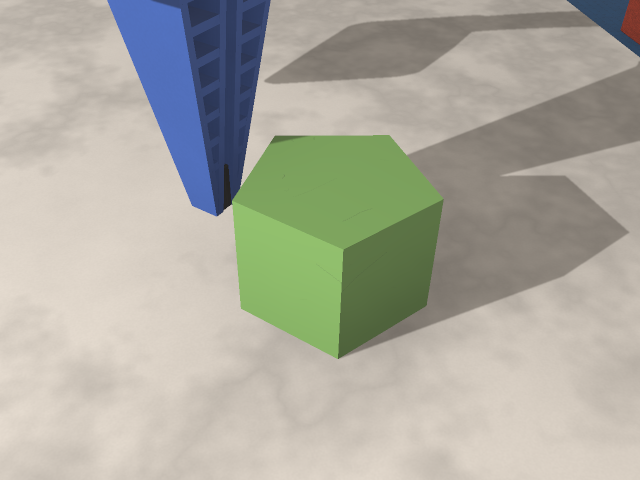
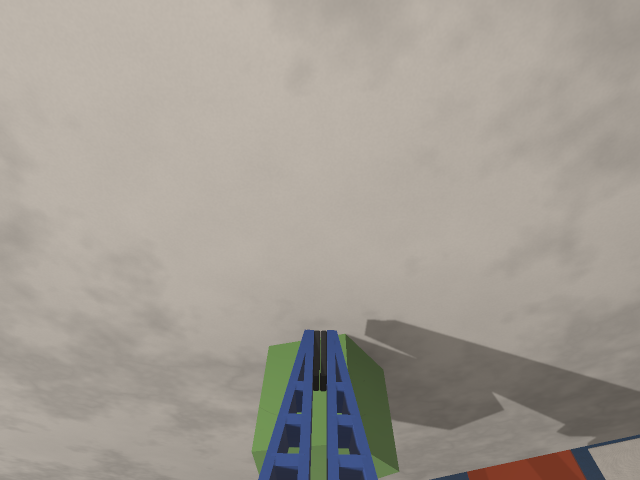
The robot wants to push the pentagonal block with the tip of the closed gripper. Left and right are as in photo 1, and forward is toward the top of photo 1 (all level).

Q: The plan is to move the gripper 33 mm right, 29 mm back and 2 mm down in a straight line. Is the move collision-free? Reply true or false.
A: false
